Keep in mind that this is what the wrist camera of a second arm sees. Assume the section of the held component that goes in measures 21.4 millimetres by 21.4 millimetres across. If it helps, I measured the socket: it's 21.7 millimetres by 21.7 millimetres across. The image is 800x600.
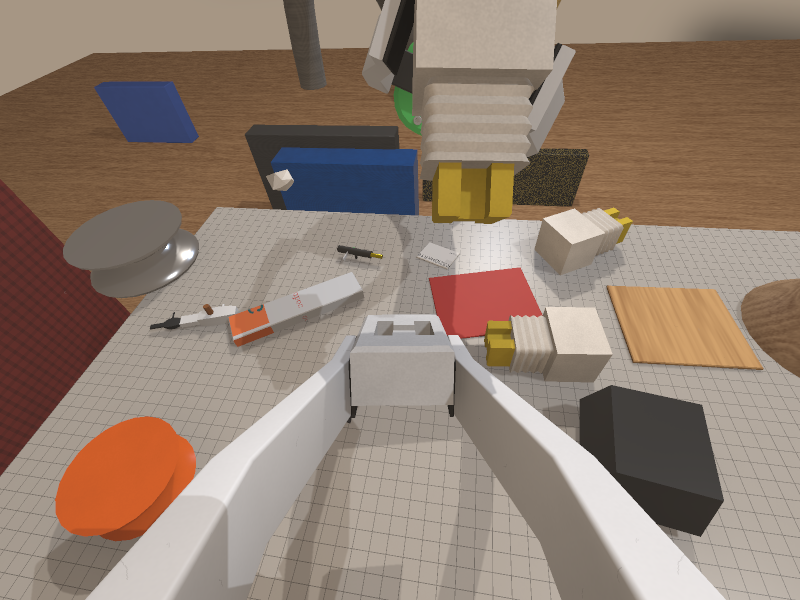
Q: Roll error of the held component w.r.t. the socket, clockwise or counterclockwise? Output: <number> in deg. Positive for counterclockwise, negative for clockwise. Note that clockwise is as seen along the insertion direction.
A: 0
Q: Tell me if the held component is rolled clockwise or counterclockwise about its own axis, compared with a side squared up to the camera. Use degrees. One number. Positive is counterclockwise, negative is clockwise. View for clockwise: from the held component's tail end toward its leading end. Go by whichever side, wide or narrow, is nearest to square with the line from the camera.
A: 10
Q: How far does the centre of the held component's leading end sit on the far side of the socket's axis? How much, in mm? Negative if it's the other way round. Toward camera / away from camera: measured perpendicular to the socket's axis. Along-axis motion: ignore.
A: -15.0
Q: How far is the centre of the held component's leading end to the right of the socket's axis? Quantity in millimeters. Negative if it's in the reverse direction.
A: 21.9
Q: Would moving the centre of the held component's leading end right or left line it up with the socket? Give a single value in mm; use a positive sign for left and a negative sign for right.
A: 21.9
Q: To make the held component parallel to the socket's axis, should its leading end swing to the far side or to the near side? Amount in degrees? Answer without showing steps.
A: 4° to the far side
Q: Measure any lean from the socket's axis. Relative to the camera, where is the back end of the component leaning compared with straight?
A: Away from the camera
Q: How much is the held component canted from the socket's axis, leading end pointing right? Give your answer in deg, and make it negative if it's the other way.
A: -1
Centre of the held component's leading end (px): [468, 220]
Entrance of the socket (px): [403, 327]
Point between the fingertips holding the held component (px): [469, 52]
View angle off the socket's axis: 76°
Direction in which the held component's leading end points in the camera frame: [-0.01, 0.99, 0.13]
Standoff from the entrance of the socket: 39.4 mm
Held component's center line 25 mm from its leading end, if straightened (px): [470, 136]
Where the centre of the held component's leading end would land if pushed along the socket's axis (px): [464, 339]
